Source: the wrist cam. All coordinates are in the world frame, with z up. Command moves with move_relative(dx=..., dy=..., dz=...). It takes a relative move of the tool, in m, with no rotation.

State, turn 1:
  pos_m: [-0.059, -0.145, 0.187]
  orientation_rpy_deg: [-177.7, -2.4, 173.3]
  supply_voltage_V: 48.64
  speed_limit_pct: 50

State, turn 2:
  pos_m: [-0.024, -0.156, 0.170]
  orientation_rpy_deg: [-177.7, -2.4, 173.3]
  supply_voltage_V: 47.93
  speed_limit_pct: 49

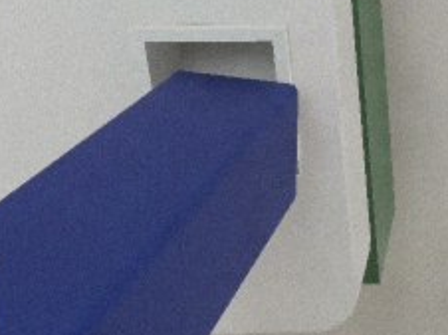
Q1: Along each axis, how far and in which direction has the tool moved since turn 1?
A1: [0.035, -0.011, -0.017]
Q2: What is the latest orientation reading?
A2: [-177.7, -2.4, 173.3]
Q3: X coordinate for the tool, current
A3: -0.024
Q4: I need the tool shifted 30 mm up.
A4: move_relative(dx=0.000, dy=0.000, dz=0.030)
